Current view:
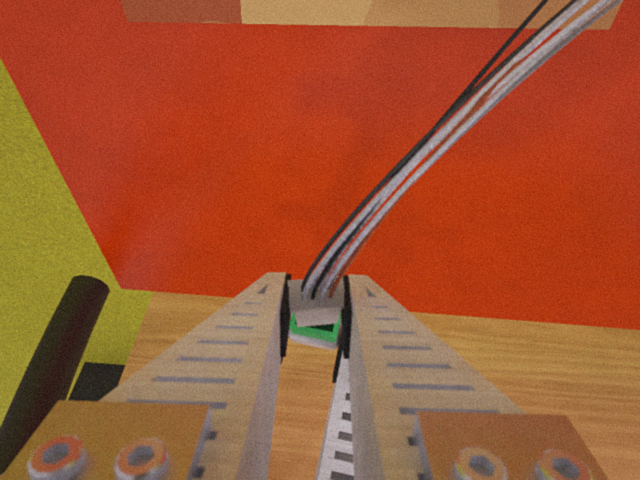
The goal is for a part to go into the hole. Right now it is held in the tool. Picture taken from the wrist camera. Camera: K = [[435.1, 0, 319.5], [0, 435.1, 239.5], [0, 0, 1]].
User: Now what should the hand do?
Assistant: Roll the part 18 degrees clockwise, as seen from its rear end. Then guide it straight in.
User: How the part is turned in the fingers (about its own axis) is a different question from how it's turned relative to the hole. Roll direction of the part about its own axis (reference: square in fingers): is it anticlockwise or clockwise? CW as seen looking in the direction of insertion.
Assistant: anticlockwise
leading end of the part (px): [316, 313]
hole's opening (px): [316, 316]
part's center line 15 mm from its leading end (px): [316, 303]
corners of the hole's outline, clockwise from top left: [299, 301], [337, 309], [332, 332], [294, 324]
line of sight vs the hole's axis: 9 degrees
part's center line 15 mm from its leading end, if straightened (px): [316, 303]
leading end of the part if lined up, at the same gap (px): [316, 314]
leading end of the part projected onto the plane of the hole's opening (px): [316, 316]
